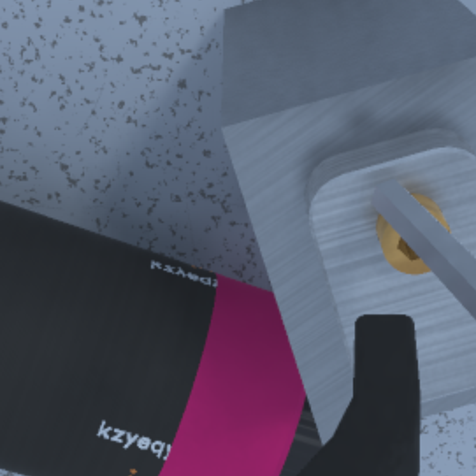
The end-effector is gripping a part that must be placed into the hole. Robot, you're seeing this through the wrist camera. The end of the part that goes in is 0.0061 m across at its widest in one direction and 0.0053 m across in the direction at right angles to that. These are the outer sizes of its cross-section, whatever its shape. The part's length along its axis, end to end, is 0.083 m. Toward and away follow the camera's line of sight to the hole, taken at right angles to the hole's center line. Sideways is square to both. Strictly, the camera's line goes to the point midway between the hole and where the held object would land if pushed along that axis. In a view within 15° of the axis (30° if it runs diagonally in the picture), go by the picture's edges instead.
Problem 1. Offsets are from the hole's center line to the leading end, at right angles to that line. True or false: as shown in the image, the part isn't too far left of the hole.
False
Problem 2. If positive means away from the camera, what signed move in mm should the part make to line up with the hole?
+9.5 mm
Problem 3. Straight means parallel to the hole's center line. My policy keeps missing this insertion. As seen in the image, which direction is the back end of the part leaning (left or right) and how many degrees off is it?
Right, 9 degrees
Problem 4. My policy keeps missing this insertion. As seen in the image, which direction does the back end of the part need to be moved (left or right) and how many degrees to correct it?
Left, 9 degrees
